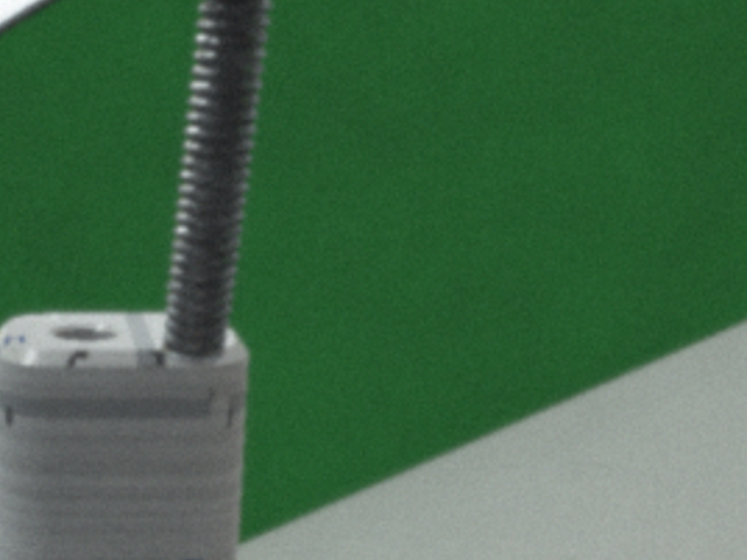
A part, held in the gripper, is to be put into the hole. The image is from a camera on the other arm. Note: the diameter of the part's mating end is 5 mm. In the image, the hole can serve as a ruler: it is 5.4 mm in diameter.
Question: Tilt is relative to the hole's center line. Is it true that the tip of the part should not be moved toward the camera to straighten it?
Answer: No

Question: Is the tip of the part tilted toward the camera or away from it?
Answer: away

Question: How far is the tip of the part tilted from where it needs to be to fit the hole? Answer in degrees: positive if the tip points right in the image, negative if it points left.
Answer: -4°

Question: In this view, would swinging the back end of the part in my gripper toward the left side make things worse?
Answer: No

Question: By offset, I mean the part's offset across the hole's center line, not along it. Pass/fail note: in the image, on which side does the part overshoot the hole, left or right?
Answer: Right

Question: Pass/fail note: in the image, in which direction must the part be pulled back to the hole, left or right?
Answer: Left

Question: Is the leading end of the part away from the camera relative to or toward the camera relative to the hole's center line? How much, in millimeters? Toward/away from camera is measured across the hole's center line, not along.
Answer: Toward, 8.4 mm

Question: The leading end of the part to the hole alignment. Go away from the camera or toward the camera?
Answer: Away
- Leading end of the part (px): (192, 352)
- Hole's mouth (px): (85, 332)
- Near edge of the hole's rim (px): (84, 339)
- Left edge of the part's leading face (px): (161, 349)
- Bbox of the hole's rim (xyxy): [53, 325, 118, 339]
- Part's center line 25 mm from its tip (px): (234, 14)

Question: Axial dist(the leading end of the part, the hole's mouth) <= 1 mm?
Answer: Yes
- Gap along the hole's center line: 0.5 mm
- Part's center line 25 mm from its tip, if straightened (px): (206, 7)
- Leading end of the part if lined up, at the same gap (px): (85, 325)
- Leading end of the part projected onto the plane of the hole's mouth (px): (192, 359)
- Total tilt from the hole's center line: 10°
